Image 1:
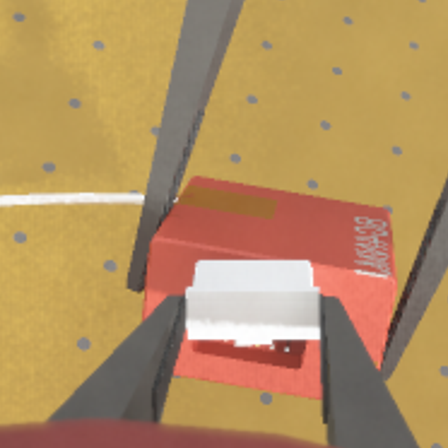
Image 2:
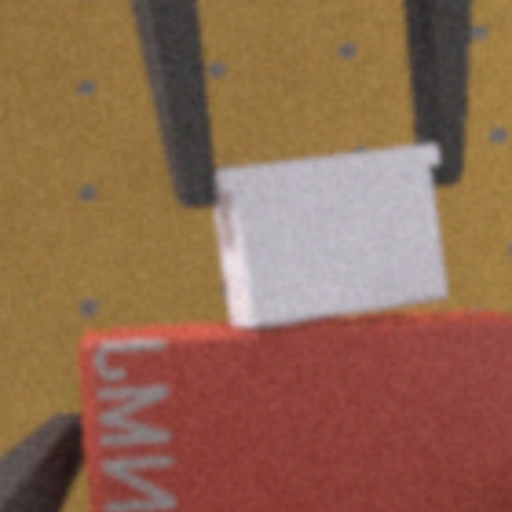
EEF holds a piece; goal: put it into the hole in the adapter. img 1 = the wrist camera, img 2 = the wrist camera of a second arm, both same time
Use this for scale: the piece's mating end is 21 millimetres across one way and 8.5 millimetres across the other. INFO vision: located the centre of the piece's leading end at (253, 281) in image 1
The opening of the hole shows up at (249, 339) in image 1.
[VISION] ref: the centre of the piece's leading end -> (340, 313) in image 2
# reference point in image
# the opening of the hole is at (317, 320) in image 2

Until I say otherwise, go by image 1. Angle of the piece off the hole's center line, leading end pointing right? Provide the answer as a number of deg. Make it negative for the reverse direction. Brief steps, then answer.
Leading end at (253, 281)
10 mm back along its center line: (253, 303)
If it were straight, that would be at (248, 301)
The difference has a component of 5.5 px right
At about 5.71 px/mm, that's 5.5 / 5.71 = 1.0 mm
Its back end leans asin(1.0 / 10) = 6° that way, so its leading end points left
=> -6
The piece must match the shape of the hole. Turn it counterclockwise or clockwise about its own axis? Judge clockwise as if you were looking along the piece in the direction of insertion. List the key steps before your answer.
Across its leading end, its midline runs from (196, 281) to (310, 281)
Matched to the hole, that would run from (197, 273) to (309, 288)
So it's rolled about 9° counterclockwise
=> Clockwise
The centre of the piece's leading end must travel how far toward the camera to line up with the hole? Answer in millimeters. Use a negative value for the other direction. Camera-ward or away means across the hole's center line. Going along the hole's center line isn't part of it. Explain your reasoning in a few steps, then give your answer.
Image 1: leading end at (253, 281), hole at (249, 339)
Image 2: leading end at (340, 313), hole at (317, 320)
Let g be the gap along the axis, d the offset away from image 1's camera, and s the offset to the right in image 1
s ≈ -2.1 mm
In image 1 it looks -10.6 mm out along the axis: 0.42 g + 0.91 d + 0.01 s = -10.6
In image 2 it looks 0.6 mm out along the axis: 1.0 g + 0.04 d = 0.6
Solving: g = 1.1 mm, d = -12.1 mm
=> -12.1
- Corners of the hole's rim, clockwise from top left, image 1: (196, 308), (309, 327), (301, 370), (190, 351)
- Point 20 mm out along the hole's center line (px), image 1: (237, 387)
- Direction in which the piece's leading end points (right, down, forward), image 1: [-0.04, -0.40, 0.91]
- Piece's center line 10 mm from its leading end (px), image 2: (326, 215)
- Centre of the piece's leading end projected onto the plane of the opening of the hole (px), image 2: (340, 324)
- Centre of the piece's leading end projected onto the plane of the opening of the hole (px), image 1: (254, 279)
